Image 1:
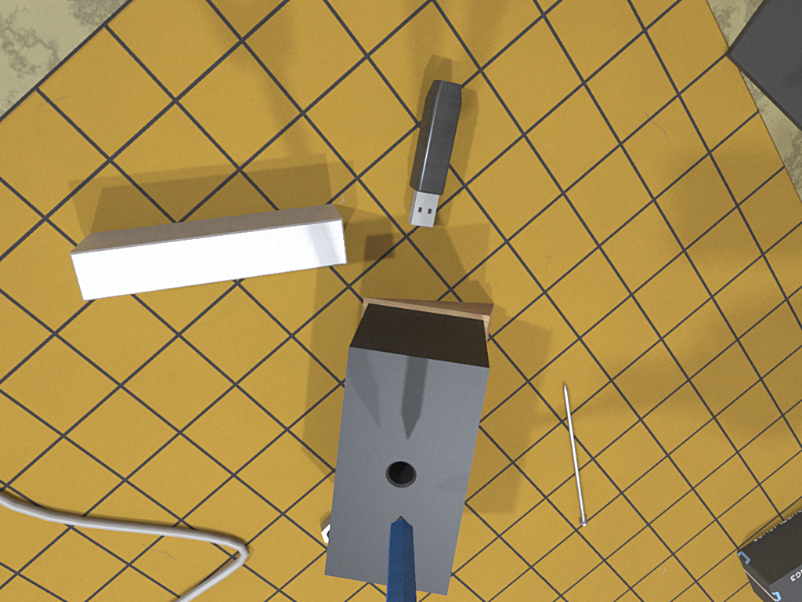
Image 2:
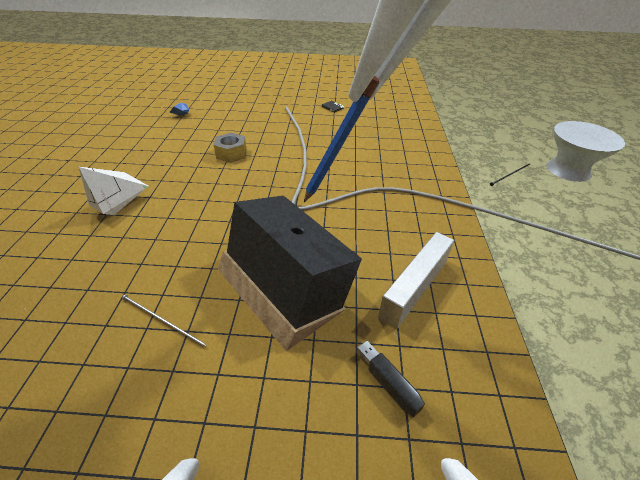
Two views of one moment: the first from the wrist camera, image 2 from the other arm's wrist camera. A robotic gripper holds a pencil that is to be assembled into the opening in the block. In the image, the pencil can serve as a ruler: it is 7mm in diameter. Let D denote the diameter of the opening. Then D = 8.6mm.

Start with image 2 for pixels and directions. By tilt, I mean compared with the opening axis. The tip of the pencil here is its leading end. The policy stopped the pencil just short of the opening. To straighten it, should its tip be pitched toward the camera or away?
Its tip should be pitched toward the camera.
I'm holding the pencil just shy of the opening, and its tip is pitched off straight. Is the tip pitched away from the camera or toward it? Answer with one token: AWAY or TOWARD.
AWAY
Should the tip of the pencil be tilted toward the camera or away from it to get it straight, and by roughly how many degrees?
Toward the camera, 14.6°
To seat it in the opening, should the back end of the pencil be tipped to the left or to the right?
left
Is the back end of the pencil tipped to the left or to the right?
right
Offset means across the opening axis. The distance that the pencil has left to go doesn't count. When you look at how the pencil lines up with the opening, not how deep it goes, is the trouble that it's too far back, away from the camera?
No
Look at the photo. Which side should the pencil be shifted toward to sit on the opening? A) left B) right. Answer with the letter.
B
